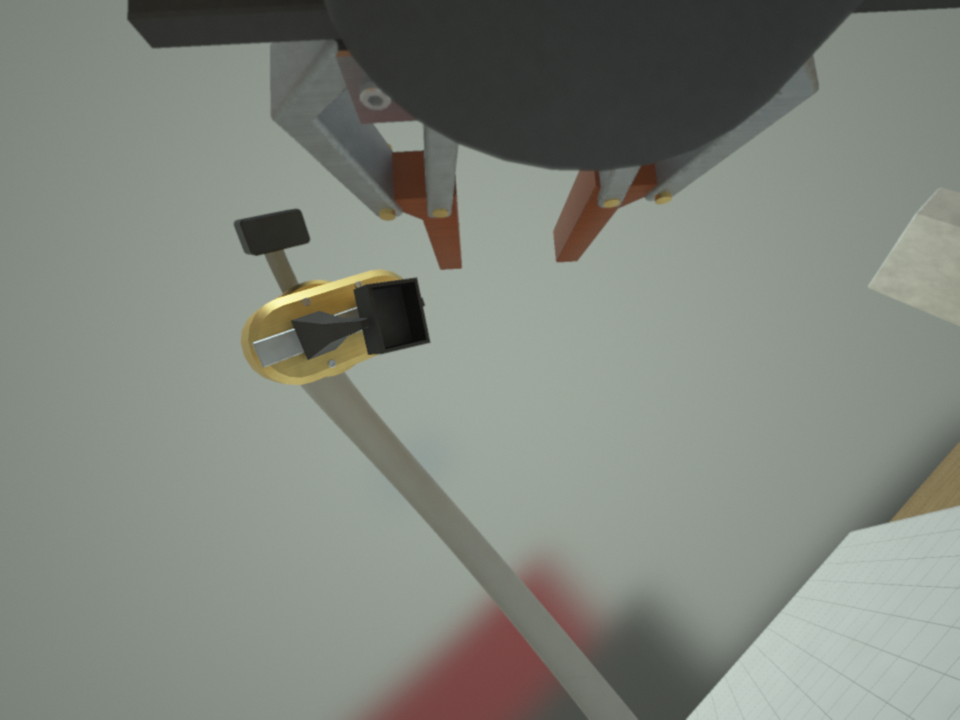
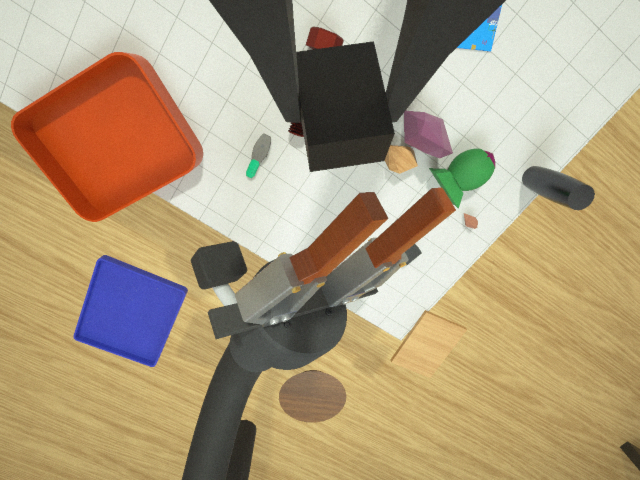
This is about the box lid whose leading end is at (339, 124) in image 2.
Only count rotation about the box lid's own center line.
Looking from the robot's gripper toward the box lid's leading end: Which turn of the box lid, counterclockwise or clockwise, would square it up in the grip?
Clockwise
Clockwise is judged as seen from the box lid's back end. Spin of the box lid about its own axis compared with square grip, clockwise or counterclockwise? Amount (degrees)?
9° counterclockwise
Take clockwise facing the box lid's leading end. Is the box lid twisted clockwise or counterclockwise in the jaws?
Clockwise
